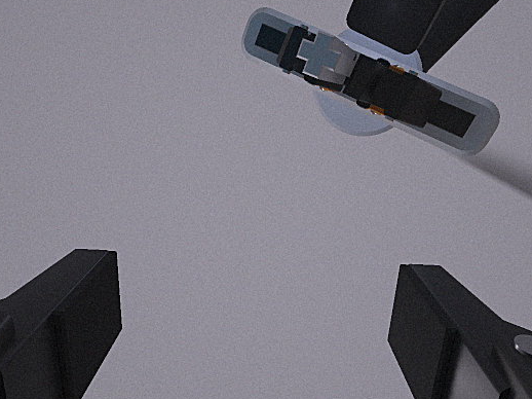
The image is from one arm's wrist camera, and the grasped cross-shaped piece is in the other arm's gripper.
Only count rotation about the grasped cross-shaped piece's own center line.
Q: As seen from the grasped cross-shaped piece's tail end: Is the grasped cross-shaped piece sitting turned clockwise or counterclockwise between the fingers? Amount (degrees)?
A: clockwise, 2 degrees
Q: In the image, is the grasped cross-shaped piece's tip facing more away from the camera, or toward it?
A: toward
